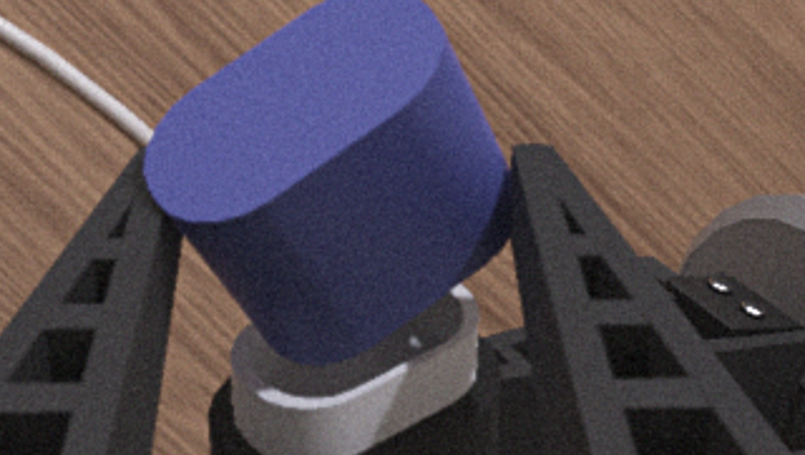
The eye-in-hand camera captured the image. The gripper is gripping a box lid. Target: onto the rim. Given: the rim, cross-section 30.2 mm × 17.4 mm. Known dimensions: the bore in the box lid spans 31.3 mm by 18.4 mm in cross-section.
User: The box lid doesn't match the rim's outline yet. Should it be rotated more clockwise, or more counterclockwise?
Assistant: It should be rotated more counterclockwise.
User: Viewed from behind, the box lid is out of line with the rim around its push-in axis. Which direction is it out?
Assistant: Clockwise
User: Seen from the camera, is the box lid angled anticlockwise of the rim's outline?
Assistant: No
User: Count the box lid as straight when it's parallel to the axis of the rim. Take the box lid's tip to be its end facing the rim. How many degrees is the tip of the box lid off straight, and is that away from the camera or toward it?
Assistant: 17°, away from the camera
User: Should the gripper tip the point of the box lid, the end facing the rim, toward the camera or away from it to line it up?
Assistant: Toward the camera
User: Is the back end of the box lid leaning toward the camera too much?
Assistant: Yes
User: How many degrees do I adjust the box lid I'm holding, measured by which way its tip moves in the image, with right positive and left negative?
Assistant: -21°
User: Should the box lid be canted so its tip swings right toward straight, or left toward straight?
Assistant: Left
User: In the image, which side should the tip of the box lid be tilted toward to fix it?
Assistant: Left
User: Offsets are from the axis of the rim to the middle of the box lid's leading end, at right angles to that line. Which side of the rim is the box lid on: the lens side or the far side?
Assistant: the far side
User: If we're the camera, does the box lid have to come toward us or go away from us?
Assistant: toward us
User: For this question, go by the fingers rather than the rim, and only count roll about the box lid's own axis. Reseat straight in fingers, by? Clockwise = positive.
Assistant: +28°
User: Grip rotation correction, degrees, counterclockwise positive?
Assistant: -28°
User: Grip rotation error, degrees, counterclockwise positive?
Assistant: +28°
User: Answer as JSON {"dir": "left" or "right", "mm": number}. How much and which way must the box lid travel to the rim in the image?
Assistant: {"dir": "left", "mm": 3}
